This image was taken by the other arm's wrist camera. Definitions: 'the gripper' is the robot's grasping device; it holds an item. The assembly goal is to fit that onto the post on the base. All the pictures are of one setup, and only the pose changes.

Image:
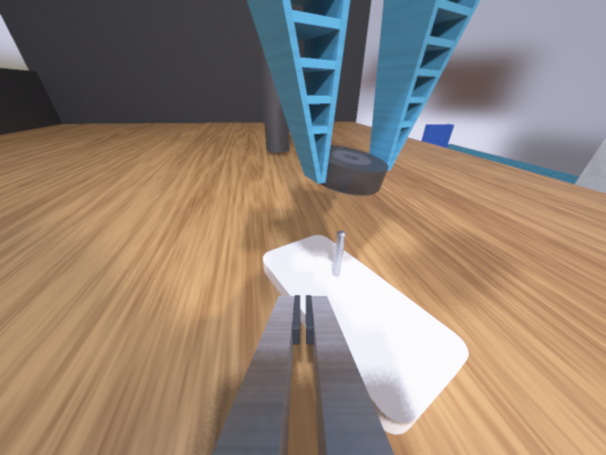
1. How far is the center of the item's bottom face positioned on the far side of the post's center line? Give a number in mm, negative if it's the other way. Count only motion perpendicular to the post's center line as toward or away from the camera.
-1.5
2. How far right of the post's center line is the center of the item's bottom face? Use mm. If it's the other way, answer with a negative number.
-1.6
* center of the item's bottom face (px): [344, 179]
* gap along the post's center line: 30.9 mm

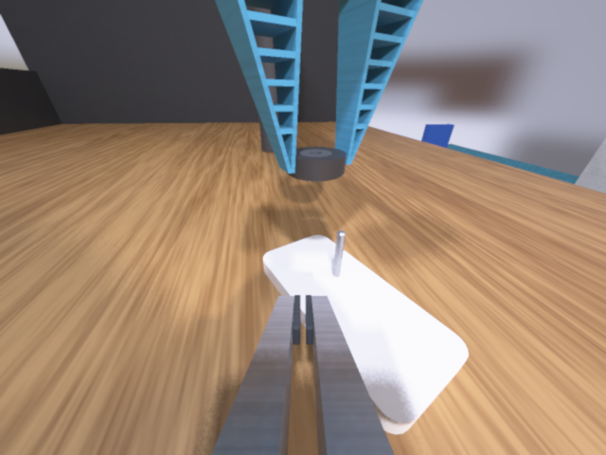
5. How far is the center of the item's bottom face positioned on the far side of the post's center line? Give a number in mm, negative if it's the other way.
23.0
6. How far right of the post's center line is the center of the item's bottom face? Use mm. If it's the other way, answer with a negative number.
-17.9
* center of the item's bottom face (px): [315, 172]
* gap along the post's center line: 26.4 mm

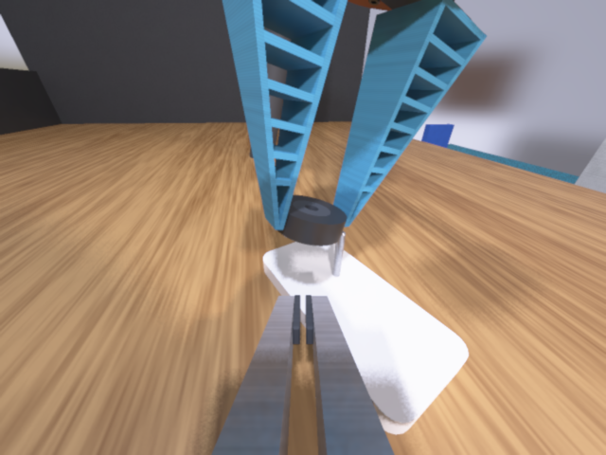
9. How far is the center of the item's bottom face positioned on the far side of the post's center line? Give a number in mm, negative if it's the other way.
-14.2
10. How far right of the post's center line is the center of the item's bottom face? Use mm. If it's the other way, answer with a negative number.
-18.7
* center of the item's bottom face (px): [306, 228]
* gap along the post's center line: 9.1 mm

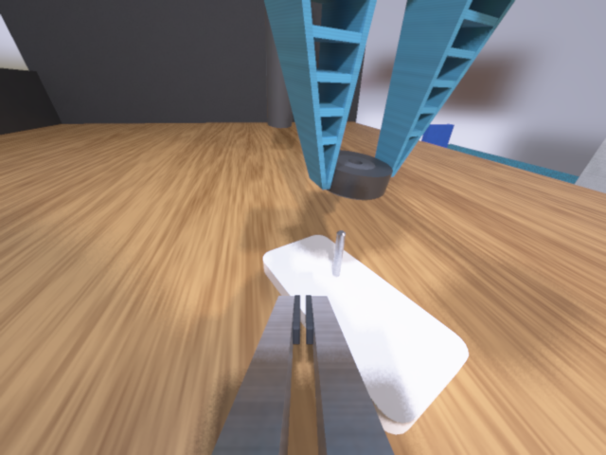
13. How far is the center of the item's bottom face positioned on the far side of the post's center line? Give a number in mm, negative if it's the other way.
-1.0
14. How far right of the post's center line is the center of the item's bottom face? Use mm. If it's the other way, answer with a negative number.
0.9
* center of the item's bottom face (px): [349, 183]
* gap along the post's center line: 28.8 mm

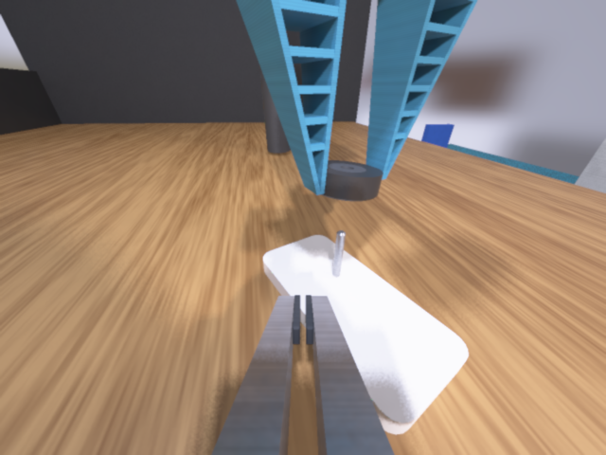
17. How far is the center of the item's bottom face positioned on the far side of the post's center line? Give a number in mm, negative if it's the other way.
1.3
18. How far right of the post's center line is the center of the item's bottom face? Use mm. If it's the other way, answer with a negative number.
-1.7
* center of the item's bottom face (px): [343, 189]
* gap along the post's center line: 24.7 mm

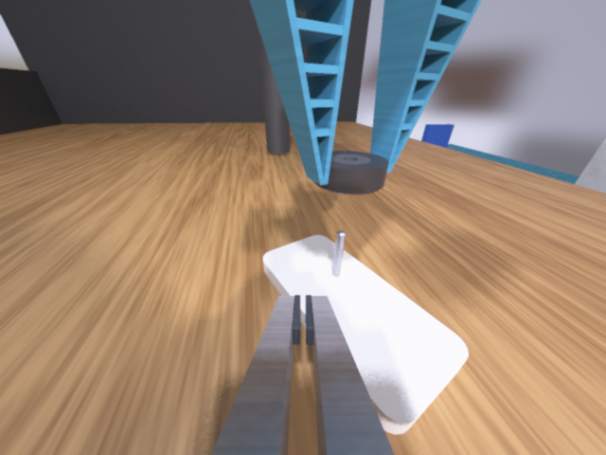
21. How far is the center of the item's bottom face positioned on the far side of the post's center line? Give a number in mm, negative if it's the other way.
0.0
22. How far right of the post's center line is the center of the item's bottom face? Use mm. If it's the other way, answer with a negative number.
0.0
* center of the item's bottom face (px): [347, 181]
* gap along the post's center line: 29.5 mm

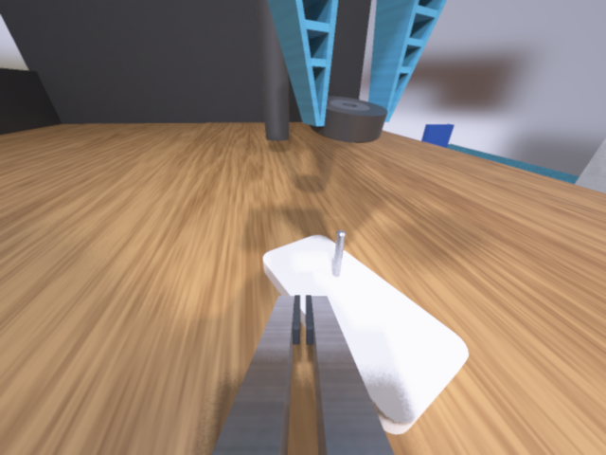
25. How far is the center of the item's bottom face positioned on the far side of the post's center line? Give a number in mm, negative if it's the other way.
10.5
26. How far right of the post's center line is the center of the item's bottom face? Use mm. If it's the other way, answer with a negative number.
-4.5
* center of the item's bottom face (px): [344, 130]
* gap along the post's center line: 51.7 mm
